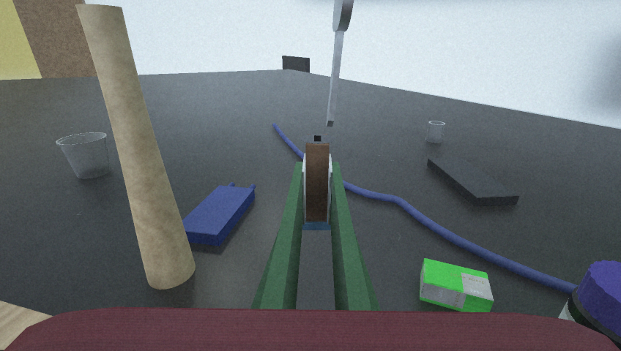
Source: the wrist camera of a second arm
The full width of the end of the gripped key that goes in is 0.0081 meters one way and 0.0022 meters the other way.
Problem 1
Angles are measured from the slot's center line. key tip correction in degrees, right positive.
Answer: 4.6

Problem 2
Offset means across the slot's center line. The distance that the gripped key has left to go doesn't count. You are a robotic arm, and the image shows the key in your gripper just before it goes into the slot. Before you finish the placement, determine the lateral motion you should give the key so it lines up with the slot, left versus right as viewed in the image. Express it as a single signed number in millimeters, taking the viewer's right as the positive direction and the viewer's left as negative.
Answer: -4.5 mm

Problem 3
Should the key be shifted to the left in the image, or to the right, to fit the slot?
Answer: It should be shifted to the left.

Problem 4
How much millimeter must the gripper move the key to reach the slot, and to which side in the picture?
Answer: 4.5 mm to the left
